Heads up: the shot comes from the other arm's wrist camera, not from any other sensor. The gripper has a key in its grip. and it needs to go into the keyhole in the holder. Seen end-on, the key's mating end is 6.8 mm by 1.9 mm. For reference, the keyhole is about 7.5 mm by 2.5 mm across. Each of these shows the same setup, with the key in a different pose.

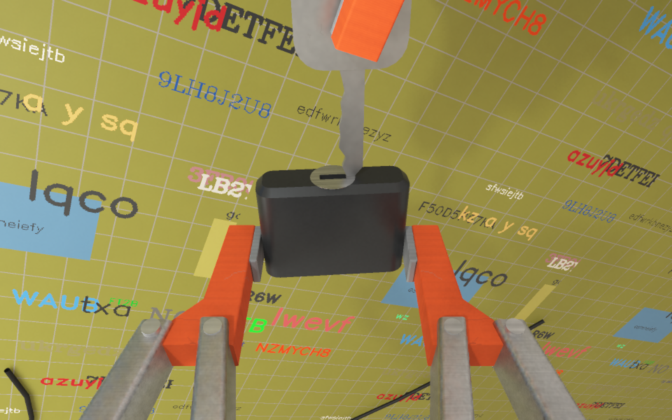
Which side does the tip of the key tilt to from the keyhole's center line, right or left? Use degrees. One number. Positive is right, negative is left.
0.4

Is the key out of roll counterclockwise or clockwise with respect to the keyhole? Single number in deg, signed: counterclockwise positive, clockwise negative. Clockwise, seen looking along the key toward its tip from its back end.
-0.3

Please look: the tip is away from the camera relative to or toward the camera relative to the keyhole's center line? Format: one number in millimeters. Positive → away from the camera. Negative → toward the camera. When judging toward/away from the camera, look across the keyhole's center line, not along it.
0.8

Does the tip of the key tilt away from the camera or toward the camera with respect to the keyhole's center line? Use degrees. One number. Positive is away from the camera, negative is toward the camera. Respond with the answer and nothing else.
-2.8

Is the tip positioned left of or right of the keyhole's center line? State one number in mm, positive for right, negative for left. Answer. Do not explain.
5.0

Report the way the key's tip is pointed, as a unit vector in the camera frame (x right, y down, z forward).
[0.01, 0.84, 0.55]

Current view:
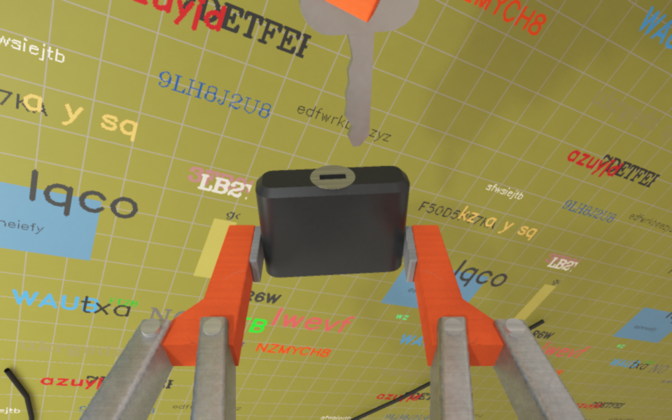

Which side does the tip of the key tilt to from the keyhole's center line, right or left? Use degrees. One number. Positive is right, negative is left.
-0.5

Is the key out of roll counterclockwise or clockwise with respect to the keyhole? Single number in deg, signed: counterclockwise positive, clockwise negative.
10.0

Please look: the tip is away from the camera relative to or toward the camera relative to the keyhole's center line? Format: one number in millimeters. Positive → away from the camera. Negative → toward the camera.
1.5

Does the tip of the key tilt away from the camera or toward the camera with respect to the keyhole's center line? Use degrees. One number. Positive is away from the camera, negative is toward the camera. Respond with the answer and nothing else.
1.9

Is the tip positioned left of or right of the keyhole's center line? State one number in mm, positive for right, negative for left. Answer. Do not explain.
6.4

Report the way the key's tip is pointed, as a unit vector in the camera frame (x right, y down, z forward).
[0.00, 0.79, 0.62]

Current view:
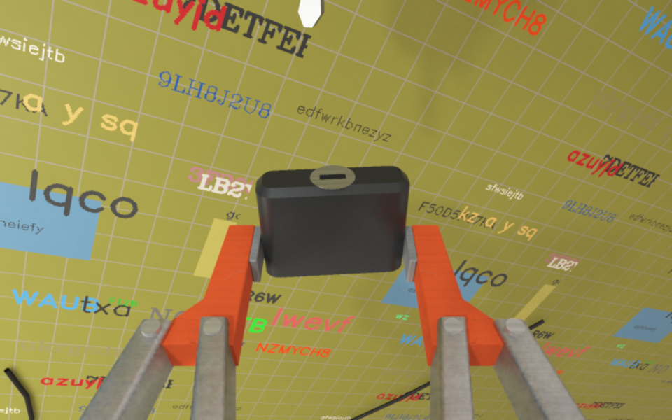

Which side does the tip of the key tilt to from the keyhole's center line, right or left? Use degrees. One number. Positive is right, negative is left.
0.7

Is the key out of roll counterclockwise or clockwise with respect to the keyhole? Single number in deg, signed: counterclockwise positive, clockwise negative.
-29.7

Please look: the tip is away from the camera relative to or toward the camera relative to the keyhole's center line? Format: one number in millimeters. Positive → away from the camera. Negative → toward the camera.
-0.2

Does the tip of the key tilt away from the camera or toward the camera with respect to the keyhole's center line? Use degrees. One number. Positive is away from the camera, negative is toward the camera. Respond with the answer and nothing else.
-2.2

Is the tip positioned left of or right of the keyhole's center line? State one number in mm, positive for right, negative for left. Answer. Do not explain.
-4.8

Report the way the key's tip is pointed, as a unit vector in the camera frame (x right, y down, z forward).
[0.02, 0.83, 0.56]

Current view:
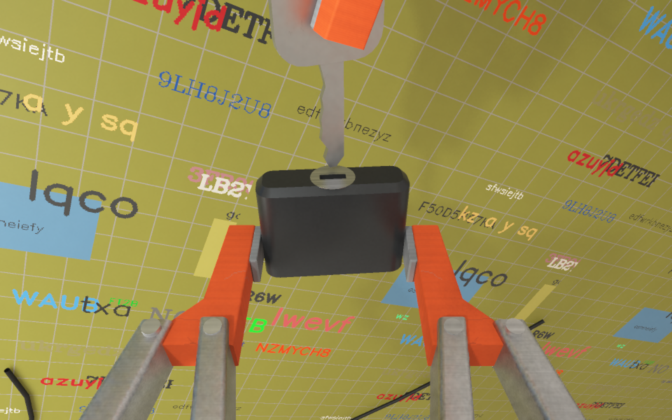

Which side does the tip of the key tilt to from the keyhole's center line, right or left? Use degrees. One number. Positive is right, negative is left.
0.4

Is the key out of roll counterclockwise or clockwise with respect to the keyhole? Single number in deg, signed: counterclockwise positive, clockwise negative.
17.0

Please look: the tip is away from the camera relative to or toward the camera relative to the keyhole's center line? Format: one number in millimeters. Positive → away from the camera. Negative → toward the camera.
3.8

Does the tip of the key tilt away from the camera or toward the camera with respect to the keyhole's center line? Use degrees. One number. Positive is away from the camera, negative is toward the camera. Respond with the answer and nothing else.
0.5

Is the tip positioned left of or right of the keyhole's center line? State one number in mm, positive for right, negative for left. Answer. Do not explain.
-0.2

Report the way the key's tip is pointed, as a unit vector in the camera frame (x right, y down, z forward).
[0.01, 0.80, 0.60]

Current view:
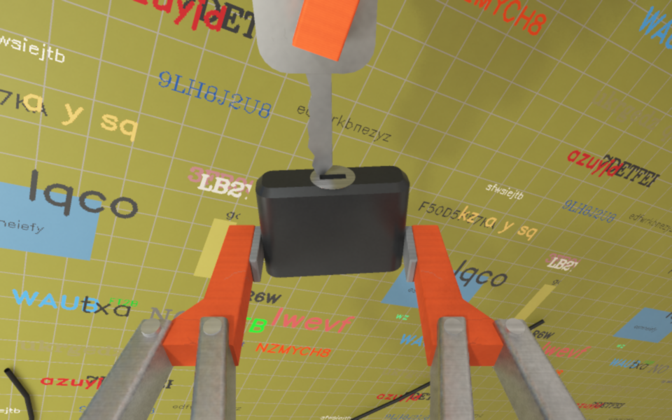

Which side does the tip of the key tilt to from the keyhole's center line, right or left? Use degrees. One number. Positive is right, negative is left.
-0.1

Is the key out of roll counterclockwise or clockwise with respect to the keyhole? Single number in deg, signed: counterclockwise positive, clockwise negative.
-5.0

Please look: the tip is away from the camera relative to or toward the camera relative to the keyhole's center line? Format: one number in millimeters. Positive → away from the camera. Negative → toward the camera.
2.1

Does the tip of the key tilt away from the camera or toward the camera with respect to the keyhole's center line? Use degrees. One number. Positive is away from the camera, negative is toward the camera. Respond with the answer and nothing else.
3.4

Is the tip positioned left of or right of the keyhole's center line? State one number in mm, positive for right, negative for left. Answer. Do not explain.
-3.4

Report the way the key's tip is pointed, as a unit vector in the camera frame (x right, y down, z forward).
[0.00, 0.77, 0.64]

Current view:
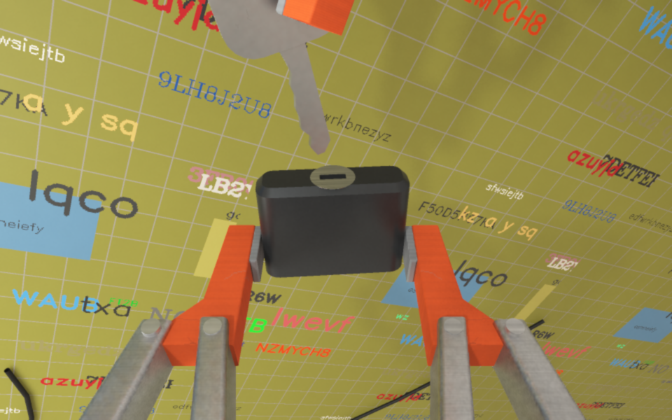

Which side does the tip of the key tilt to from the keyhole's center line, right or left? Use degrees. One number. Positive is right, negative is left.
11.7

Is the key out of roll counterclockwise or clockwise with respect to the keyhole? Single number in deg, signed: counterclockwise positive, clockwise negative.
15.7

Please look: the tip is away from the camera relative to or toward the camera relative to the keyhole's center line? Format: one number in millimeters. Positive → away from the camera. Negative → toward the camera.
-0.4

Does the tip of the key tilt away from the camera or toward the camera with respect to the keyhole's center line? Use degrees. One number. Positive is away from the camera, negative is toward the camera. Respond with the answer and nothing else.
5.9

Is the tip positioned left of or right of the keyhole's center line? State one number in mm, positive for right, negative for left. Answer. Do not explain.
-3.3

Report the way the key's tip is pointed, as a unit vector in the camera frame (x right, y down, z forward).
[0.21, 0.72, 0.66]

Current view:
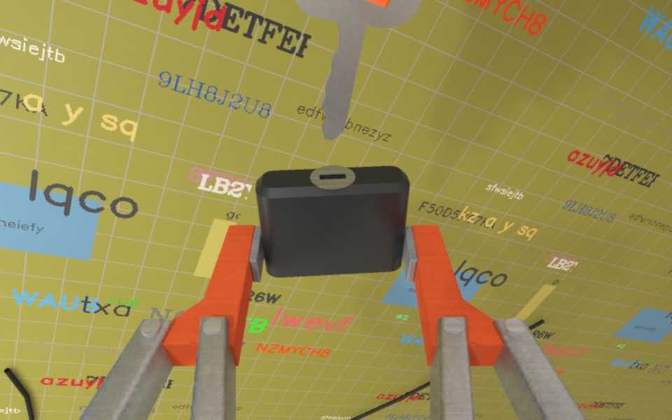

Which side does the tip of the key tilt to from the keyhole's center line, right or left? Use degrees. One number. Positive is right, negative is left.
-10.0

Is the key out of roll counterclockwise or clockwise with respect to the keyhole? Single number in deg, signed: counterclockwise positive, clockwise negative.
0.0

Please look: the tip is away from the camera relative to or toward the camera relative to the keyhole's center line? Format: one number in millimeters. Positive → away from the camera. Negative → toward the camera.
-3.6

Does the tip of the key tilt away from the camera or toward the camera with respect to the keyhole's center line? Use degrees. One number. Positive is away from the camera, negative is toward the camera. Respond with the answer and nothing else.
5.9

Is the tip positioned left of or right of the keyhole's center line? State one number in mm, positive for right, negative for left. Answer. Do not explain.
-0.9

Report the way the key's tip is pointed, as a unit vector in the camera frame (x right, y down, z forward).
[-0.17, 0.73, 0.66]

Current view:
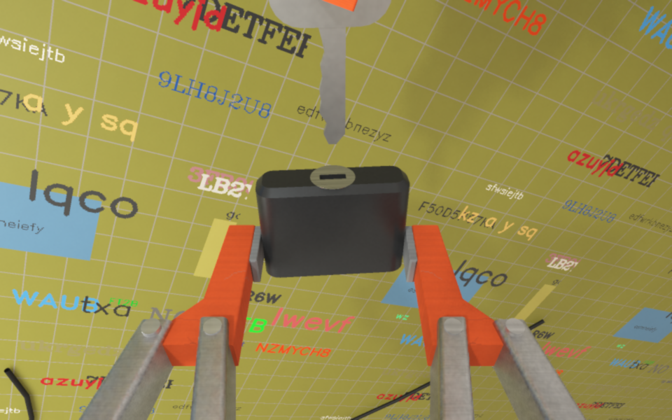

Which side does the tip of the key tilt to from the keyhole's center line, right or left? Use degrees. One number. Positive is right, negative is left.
0.0

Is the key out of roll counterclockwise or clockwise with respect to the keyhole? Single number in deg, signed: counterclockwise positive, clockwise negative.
0.0

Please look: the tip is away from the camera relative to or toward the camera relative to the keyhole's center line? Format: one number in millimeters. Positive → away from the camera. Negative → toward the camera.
0.0

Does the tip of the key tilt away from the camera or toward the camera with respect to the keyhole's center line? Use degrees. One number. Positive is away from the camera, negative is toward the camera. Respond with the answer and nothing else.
0.0

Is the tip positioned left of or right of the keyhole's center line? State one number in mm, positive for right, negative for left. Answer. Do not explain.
0.0

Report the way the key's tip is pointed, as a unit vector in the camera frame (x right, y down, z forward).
[0.01, 0.81, 0.59]
